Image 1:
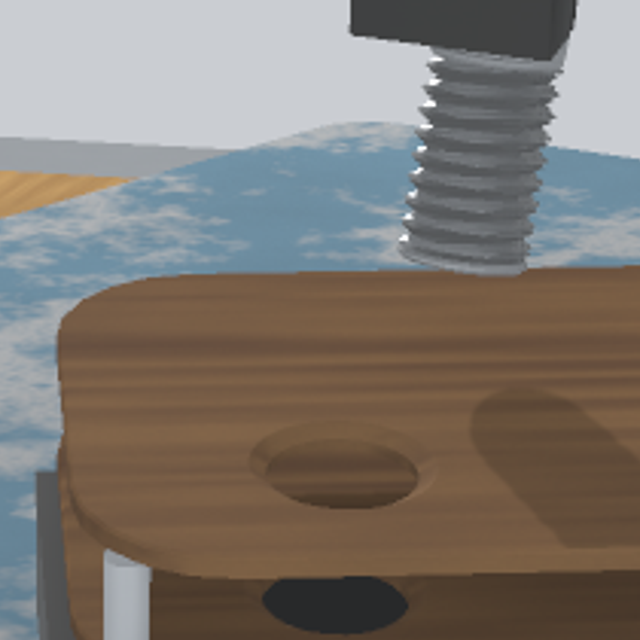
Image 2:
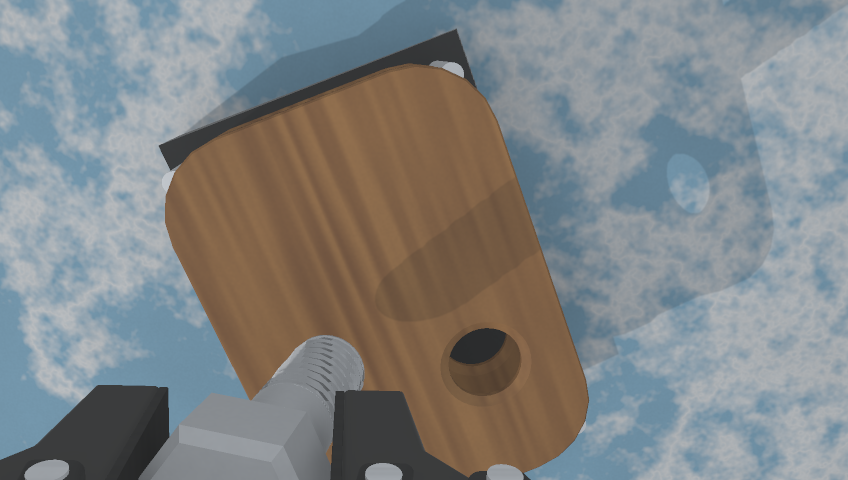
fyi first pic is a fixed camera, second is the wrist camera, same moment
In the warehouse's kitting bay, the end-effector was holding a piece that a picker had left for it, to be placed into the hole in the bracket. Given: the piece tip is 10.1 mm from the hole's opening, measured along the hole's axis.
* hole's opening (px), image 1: [343, 463]
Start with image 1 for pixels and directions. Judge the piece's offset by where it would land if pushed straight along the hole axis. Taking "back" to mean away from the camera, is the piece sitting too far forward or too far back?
too far back
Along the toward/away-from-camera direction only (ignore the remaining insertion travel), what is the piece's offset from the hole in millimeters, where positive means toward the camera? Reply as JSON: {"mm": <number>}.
{"mm": -33}
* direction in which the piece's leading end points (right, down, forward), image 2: [0.15, -0.20, 0.97]
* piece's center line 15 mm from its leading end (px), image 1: [483, 132]
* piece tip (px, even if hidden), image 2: [328, 369]
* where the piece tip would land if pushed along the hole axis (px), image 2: [330, 349]
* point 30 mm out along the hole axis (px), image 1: [358, 206]
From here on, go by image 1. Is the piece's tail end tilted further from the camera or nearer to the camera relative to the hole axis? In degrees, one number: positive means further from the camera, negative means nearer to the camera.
13
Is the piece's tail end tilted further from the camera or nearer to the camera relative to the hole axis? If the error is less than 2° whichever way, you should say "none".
further
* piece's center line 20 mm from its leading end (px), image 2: [297, 414]
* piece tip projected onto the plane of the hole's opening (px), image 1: [454, 340]
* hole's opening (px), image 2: [486, 364]
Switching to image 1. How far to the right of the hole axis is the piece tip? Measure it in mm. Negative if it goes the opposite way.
12
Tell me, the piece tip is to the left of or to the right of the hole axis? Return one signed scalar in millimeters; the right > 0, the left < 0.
12
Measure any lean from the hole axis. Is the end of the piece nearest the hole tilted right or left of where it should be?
left
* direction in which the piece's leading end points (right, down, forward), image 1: [-0.12, 0.92, 0.38]
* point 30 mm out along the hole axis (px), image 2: [515, 436]
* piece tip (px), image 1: [461, 261]
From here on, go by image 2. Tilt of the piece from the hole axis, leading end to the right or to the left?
right
